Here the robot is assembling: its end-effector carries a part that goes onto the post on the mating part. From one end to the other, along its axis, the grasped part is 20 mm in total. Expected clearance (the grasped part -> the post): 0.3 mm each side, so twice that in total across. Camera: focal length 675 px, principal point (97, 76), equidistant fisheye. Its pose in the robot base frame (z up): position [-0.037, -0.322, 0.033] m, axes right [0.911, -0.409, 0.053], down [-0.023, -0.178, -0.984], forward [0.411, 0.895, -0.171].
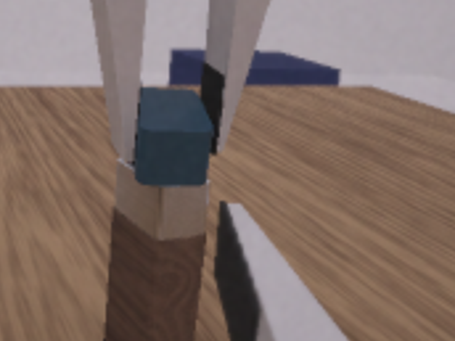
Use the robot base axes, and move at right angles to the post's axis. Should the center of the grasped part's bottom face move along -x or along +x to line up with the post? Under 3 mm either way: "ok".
+x
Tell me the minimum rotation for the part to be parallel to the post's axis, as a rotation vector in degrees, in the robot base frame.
[-8, 4, 0]
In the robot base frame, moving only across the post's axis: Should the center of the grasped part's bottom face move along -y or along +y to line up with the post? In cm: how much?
+y, 0.8 cm
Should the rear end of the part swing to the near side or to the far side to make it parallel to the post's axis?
Far side
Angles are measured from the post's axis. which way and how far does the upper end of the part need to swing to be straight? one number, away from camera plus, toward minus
+9°
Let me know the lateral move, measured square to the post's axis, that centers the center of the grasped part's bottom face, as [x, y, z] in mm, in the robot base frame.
[4.1, 8.5, 0.0]
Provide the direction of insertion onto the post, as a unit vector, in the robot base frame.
[0.00, 0.00, -1.00]
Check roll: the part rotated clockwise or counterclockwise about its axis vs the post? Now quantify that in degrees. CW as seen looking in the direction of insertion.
Clockwise, 22°
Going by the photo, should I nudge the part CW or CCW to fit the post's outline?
Nudge it 22° CCW.
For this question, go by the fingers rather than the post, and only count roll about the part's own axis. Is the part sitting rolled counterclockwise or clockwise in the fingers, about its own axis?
Clockwise
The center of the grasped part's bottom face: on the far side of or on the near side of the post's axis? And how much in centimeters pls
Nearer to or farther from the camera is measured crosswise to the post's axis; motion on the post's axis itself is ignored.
Can't tell exactly from this view: somewhere between 2.1 cm to the near side and 0.7 cm to the near side. A closer look or another angle would help.
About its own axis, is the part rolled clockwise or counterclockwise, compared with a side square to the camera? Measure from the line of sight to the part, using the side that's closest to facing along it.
Counterclockwise
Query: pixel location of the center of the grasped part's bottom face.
(165, 159)
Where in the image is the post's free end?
(162, 170)
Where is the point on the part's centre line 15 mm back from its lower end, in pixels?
(169, 120)
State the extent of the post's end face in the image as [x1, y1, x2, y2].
[114, 154, 214, 189]
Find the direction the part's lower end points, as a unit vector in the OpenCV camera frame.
[-0.05, 0.94, 0.33]
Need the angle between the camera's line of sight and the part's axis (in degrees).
64°
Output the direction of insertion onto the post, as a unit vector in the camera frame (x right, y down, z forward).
[-0.05, 0.98, 0.17]
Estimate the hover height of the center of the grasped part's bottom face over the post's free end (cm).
0.7 cm
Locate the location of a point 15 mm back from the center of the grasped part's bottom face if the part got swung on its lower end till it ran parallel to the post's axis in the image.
(168, 118)
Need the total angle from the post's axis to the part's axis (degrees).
9°
